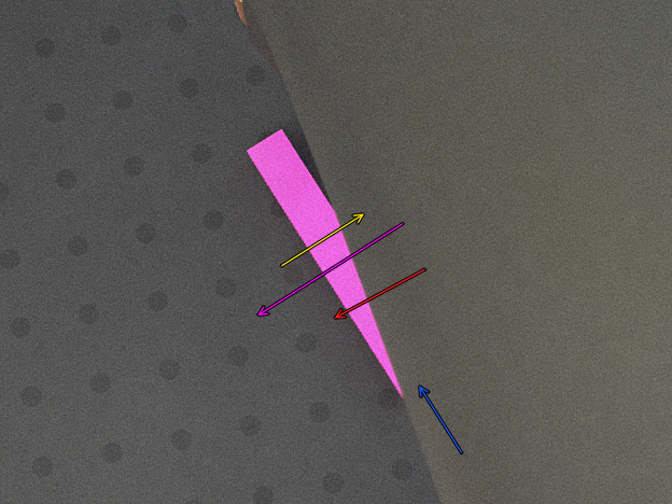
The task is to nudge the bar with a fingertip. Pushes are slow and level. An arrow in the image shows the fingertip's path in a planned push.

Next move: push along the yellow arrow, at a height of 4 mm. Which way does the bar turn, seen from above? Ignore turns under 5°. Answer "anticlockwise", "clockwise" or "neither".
clockwise
